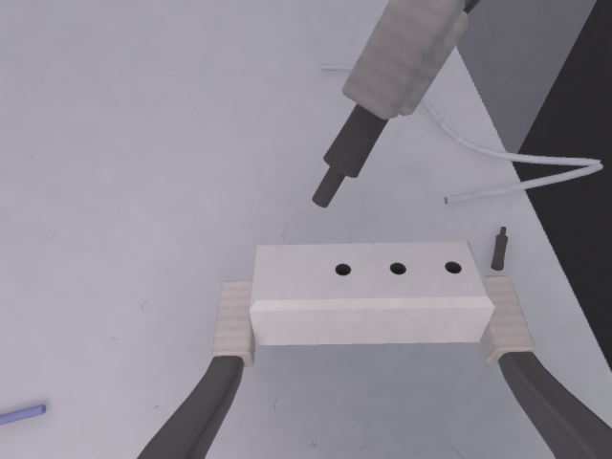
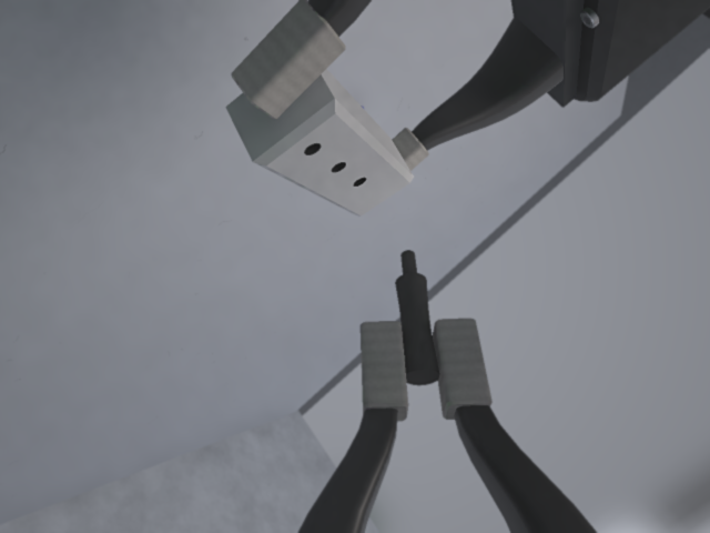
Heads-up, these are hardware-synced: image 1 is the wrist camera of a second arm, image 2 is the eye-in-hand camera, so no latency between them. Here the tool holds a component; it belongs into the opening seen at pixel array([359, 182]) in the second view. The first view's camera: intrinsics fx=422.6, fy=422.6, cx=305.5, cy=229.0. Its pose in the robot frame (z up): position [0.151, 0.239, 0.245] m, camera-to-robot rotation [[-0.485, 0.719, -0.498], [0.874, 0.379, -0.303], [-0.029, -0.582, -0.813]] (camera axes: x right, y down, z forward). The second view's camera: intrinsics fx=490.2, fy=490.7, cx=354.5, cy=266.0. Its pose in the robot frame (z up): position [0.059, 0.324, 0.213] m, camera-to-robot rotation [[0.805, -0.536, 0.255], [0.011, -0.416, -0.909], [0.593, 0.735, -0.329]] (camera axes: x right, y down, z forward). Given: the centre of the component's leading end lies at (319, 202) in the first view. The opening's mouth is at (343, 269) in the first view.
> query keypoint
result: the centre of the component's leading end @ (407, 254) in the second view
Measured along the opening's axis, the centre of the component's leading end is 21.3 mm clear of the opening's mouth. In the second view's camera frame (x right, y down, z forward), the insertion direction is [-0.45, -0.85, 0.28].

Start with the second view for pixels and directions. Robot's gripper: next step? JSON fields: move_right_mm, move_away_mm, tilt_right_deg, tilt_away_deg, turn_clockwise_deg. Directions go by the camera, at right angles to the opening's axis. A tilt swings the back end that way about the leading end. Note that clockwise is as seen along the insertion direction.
{"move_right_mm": -1.6, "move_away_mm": -5.2, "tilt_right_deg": 18, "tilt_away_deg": 27, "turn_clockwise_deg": 0}
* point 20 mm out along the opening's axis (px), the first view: (345, 205)
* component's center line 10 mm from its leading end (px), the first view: (343, 161)
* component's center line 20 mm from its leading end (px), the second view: (415, 322)
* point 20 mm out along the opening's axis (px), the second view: (397, 248)
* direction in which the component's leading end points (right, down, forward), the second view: [-0.02, -0.78, 0.62]
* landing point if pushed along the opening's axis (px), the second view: (369, 186)
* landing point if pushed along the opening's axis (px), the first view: (320, 271)
